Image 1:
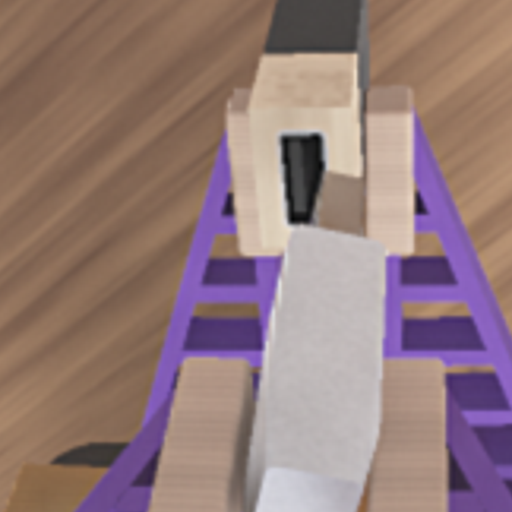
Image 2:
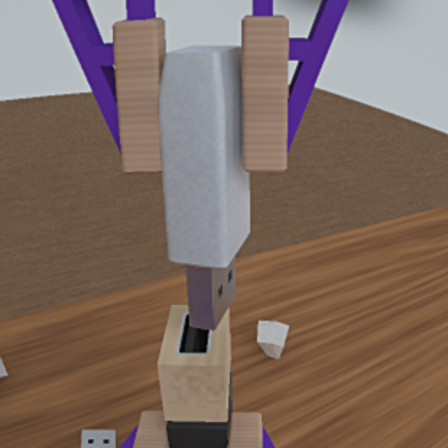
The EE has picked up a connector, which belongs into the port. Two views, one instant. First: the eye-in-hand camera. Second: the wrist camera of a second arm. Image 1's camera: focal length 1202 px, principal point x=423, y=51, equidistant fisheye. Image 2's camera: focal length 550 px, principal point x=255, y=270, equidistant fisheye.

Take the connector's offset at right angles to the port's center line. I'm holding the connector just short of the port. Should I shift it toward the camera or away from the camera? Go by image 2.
I should shift it away from the camera.
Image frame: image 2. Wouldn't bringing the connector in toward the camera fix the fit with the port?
No
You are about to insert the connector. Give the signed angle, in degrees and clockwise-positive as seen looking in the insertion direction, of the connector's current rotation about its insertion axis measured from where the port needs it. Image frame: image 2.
+15°
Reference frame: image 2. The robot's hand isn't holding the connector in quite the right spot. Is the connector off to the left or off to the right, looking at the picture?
It's off to the right.
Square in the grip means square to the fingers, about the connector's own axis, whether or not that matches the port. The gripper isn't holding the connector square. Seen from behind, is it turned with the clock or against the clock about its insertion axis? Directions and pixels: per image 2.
It's turned with the clock.
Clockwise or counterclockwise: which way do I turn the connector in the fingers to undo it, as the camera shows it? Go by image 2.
counterclockwise
